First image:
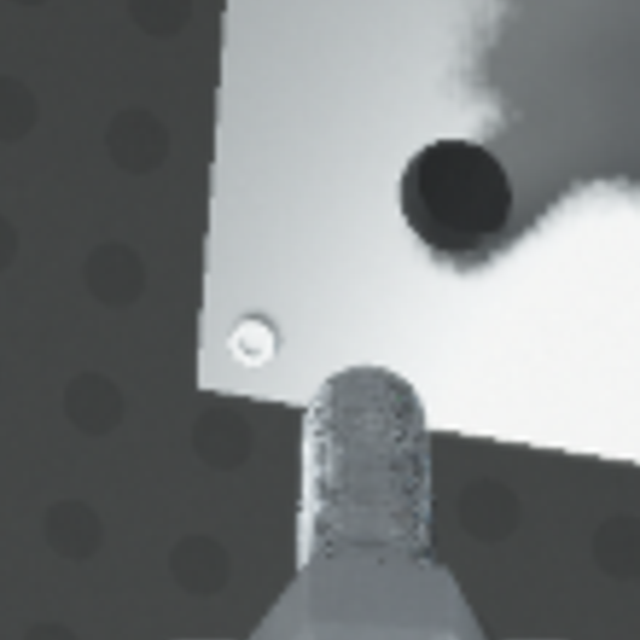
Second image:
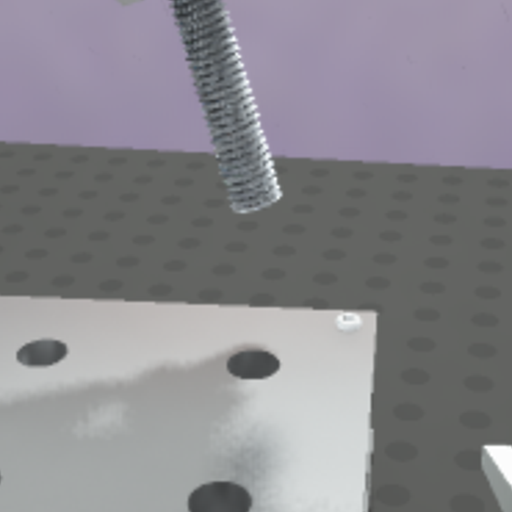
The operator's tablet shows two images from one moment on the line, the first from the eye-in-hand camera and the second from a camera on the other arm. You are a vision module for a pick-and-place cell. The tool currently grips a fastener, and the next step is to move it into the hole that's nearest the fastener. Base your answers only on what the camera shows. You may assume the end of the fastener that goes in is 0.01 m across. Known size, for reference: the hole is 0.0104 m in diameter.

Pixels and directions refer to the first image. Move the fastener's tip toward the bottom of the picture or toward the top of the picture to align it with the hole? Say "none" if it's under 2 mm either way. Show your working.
Tip at (365, 418), hole at (454, 195)
Gap along the axis ≈ 28.3 mm
Pushed straight in, it lands at (443, 332)
Its miss has a component of 137.6 px toward the bottom of the picture
Scale that way ≈ 10.75 px/mm
Offset = 137.6 / 10.75 = 12.8 mm
Answer: Up
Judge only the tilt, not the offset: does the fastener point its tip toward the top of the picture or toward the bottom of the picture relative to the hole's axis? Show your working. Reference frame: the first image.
Tip at (365, 418)
30 mm back along its center line: (368, 584)
If it were straight, that would be at (259, 536)
The difference has a component of 44.2 px toward the bottom of the picture
At about 13.46 px/mm, that's 44.2 / 13.46 = 3.3 mm
Its back end leans asin(3.3 / 30) = 6° that way, so its tip points toward the top of the picture
Answer: Up
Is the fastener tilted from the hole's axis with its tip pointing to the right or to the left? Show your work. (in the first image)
Tip at (365, 418)
30 mm back along its center line: (368, 584)
If it were straight, that would be at (259, 536)
The difference has a component of 105.0 px to the right
At about 13.75 px/mm, that's 105.0 / 13.75 = 7.6 mm
Its back end leans asin(7.6 / 30) = 15° that way, so its tip points to the left
Answer: Left
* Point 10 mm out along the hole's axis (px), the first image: (429, 218)
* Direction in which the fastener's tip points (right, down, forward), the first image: [0.00, -0.34, 0.94]
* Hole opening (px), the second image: (253, 364)
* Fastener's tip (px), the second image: (256, 202)
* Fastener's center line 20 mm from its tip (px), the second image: (226, 102)
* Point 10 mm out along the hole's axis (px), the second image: (251, 320)
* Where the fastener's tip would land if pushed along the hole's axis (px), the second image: (260, 329)
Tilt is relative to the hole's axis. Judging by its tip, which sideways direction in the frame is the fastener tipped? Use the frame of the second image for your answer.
Right
